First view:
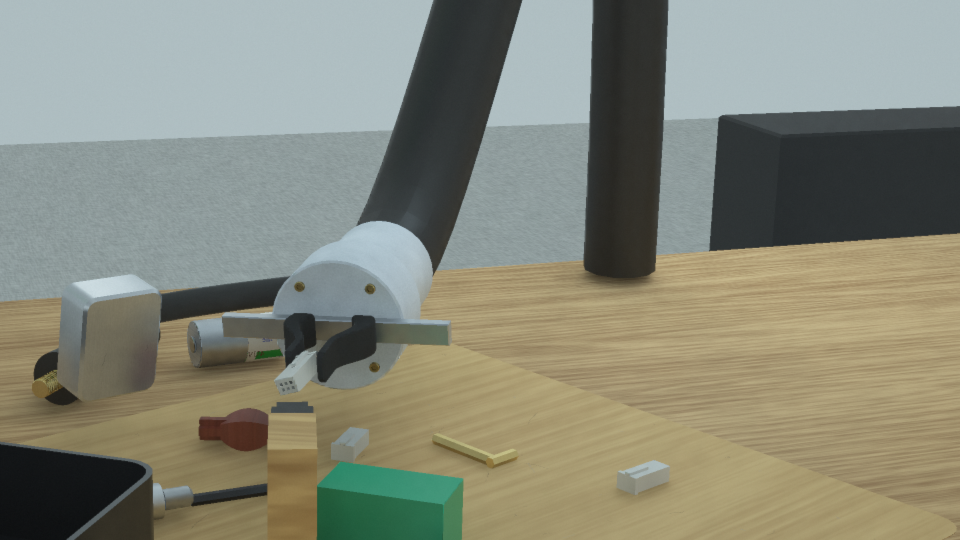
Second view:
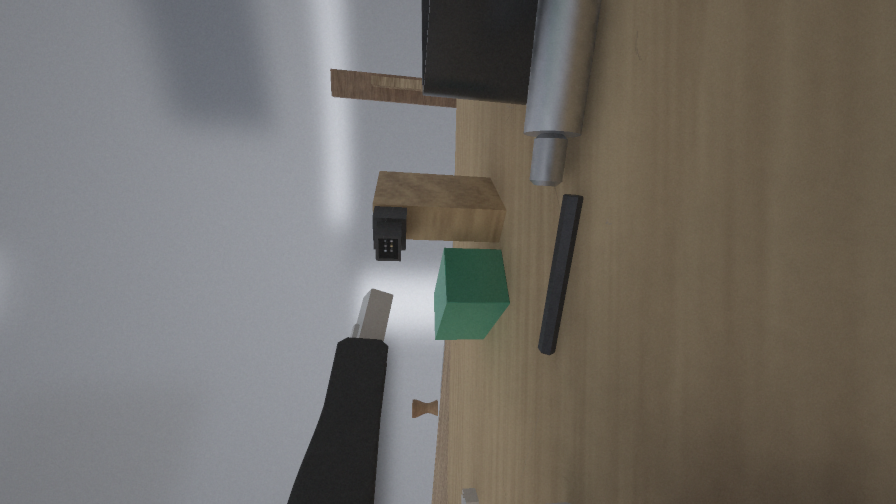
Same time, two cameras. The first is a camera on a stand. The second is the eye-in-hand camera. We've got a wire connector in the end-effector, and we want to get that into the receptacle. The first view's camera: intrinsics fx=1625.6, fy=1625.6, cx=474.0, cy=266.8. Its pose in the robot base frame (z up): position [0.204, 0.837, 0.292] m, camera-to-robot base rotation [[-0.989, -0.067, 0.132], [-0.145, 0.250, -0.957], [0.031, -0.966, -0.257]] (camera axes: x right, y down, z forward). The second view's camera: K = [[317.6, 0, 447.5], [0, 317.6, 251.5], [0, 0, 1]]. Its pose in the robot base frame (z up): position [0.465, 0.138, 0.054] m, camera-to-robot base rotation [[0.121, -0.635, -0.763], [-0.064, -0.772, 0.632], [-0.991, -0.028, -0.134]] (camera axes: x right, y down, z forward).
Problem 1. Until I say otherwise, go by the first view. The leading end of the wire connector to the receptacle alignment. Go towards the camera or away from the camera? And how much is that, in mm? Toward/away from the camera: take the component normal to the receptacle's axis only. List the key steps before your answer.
The first view: tip at (286, 386), receptacle at (292, 413)
The second view: tip at (378, 295), receptacle at (388, 248)
Let g be the gap along the axis, d the offset away from the first view's camera, and s the offset to the right in the first view
s ≈ -2.5 mm
In the first view it looks 11.8 mm out along the axis: 0.34 g - 0.94 d = 11.8
In the second view it looks 15.8 mm out along the axis: 0.58 g - 0.07 d + 0.81 s = 15.8
Solving: g = 30.6 mm, d = -1.5 mm
=> 1.5 mm away

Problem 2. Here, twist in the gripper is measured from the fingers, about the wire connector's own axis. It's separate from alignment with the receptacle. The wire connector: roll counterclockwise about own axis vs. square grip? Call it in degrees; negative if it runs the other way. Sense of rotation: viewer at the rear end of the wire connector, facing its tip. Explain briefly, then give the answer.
Across its tip, its midline runs from (283, 378) to (289, 393)
Square in the fingers, that would run from (285, 378) to (287, 394)
So it's rolled about 19° clockwise
=> -19

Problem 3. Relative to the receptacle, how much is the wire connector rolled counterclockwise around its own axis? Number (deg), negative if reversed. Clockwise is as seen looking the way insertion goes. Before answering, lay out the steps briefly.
Across its tip, its midline runs from (283, 378) to (289, 393)
Matched to the receptacle, that would run from (286, 378) to (286, 394)
So it's rolled about 23° clockwise
=> -23

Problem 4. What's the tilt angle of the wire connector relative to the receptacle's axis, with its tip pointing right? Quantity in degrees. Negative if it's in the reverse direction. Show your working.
Tip at (286, 386)
20 mm back along its center line: (305, 366)
If it were straight, that would be at (286, 371)
The difference has a component of 19.0 px right
At about 2.29 px/mm, that's 19.0 / 2.29 = 8.3 mm
Its rear end leans asin(8.3 / 20) = 25° that way, so its tip points left
=> -25

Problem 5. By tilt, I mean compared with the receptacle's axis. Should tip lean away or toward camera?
toward

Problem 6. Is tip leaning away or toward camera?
away
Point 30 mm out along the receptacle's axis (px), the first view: (292, 389)
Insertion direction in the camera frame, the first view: [0.11, 0.26, -0.96]
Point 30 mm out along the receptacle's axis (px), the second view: (383, 299)
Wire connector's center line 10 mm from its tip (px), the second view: (371, 324)
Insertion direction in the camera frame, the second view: [-0.09, -0.59, 0.80]
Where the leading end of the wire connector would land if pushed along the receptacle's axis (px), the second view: (384, 243)
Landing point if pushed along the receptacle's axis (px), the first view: (286, 410)

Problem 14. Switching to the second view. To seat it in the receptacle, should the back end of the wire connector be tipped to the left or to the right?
right

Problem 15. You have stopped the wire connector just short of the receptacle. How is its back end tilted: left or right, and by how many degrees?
Left, 7°

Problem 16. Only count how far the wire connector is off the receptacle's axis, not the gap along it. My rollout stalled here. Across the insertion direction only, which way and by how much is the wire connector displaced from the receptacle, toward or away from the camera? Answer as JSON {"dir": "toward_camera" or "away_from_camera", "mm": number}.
{"dir": "toward_camera", "mm": 2.3}
